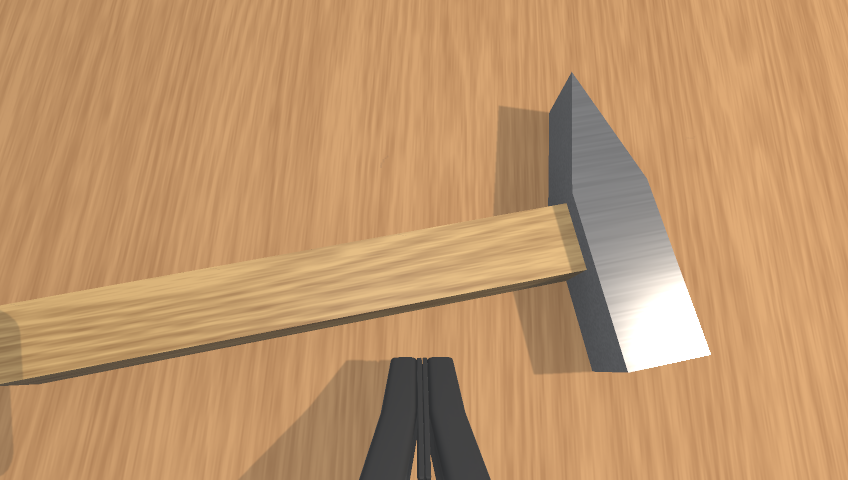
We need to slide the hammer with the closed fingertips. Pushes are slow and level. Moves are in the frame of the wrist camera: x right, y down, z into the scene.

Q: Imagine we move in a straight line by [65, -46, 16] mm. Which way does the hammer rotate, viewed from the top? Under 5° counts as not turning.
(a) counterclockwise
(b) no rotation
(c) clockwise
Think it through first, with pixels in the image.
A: The push goes from [421, 374] to [621, 218].
In the image, it goes mostly right.
The center of mass is at [575, 249].
The push's line passes through the center of mass.
Pushing right, through the center of mass, slides it with almost no turn.
Answer: b

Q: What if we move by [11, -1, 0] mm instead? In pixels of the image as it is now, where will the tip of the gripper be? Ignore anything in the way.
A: [460, 369]

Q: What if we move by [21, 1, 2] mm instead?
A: [493, 376]
